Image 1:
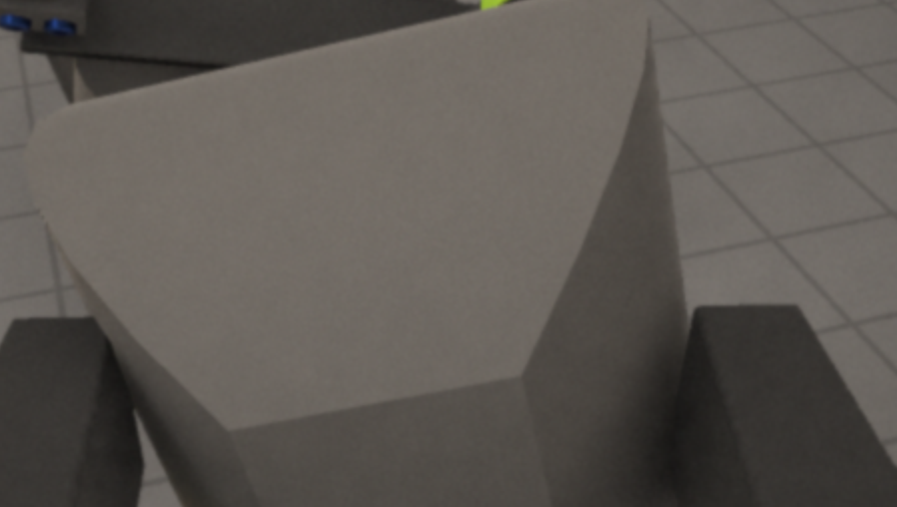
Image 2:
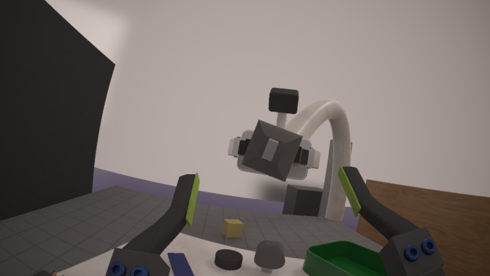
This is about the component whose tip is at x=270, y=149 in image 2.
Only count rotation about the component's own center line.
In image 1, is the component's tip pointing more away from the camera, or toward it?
Away

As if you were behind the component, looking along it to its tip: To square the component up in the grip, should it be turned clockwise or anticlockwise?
Clockwise
